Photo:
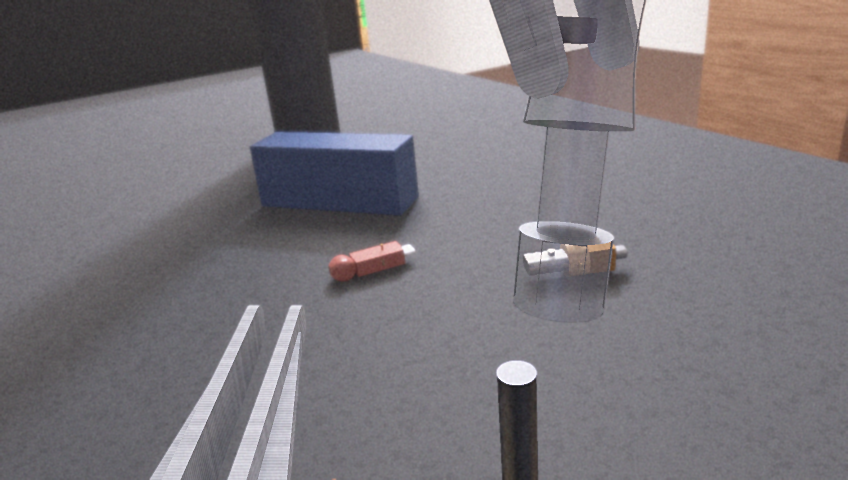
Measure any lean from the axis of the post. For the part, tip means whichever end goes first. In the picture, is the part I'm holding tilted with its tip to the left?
Yes
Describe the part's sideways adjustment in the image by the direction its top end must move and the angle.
Left, 6°
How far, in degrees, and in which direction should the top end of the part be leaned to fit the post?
6° to the left
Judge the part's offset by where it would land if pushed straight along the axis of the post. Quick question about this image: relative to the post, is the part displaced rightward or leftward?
It's displaced rightward.
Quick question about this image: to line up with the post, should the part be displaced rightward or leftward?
It should be displaced leftward.
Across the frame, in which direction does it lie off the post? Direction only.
right
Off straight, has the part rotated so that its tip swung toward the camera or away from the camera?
Toward the camera
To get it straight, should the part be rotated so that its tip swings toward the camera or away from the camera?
Away from the camera
